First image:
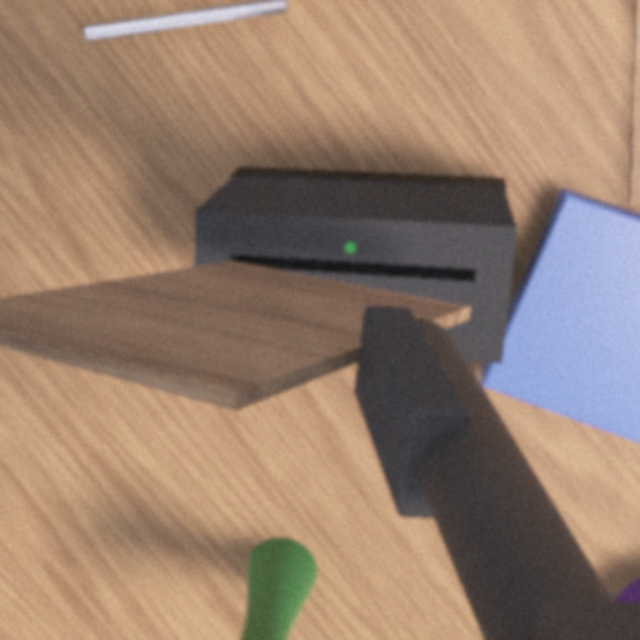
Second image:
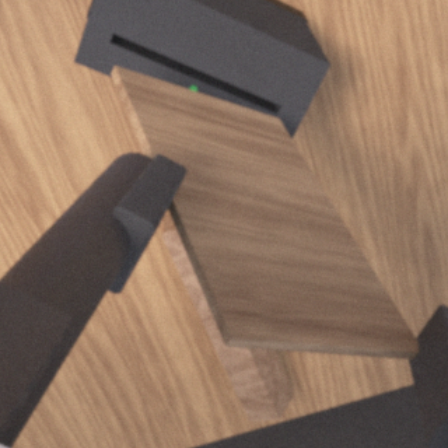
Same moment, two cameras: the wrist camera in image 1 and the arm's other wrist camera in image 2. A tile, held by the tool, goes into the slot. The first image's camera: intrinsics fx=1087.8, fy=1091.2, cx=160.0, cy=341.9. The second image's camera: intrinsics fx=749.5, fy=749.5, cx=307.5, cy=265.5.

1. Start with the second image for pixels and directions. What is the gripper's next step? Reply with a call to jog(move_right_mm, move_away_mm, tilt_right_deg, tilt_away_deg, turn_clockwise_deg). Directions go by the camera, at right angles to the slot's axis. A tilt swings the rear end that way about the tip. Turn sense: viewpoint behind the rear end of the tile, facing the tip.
jog(0.1, -0.1, -14, -16, -3)
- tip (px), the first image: (342, 288)
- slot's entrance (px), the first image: (349, 267)
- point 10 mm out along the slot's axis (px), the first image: (345, 280)
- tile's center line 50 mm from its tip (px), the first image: (201, 322)
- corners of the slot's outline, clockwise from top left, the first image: (229, 254), (476, 268), (475, 282), (229, 266)
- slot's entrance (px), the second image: (199, 75)
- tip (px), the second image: (201, 97)
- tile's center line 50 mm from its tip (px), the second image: (273, 233)
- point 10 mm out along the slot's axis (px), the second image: (200, 88)
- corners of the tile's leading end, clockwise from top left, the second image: (114, 65), (278, 118), (274, 124), (110, 73)
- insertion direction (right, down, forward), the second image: [-0.16, -0.54, 0.83]
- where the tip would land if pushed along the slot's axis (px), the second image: (199, 76)
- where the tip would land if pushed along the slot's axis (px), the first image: (349, 267)
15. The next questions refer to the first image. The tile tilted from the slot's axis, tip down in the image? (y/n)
yes
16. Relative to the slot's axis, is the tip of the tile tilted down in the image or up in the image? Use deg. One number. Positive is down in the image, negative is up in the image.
7
